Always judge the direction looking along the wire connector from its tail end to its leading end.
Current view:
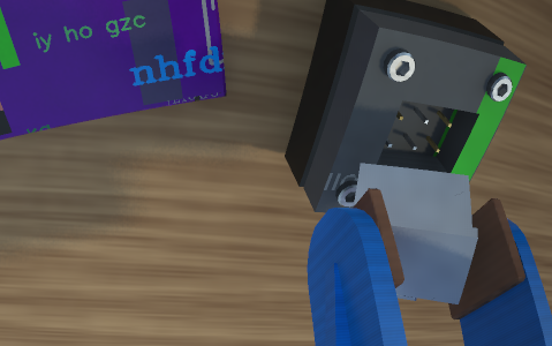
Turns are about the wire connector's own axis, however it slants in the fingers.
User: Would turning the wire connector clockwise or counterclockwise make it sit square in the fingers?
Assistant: clockwise
